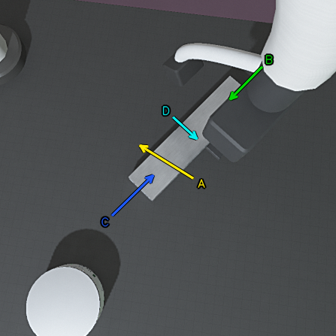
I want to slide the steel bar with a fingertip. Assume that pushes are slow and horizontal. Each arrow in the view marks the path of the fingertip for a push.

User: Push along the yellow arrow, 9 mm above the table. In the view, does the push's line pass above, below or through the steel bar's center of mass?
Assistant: Below it

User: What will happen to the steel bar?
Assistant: It slides, and turns clockwise by about 35° (seen from above).
